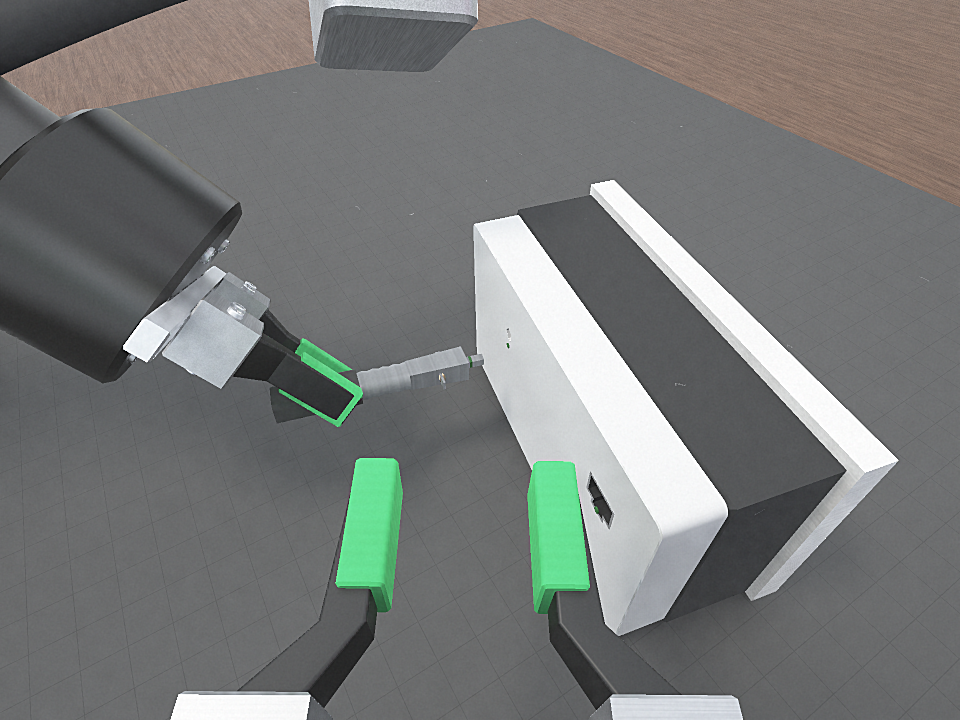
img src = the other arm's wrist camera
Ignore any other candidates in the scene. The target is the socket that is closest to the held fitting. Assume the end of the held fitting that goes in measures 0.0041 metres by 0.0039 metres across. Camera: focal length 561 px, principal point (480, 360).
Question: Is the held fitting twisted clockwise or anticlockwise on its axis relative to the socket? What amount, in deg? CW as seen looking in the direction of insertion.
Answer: Unclear from this view: probably between 6° clockwise and 35° anticlockwise. A closer look or another angle would help.
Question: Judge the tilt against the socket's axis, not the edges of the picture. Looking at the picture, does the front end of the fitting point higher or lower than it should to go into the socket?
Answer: lower
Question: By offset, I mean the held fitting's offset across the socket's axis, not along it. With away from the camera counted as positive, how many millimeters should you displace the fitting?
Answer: -7 mm
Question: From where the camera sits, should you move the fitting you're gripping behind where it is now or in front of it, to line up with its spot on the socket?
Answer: In front
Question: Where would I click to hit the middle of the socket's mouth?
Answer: (508, 334)
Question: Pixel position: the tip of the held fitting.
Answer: (482, 359)
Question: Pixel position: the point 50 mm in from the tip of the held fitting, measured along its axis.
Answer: (342, 390)
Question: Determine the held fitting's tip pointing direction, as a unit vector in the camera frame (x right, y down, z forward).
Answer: [0.94, -0.21, 0.25]
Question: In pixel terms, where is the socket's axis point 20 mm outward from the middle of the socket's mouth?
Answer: (454, 348)
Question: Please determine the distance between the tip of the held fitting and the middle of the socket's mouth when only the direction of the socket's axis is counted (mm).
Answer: 10 mm
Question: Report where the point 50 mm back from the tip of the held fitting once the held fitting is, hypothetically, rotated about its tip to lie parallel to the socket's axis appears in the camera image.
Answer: (343, 395)
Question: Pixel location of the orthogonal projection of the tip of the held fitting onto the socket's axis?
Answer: (482, 341)
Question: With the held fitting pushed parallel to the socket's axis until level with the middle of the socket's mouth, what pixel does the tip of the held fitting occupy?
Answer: (508, 352)
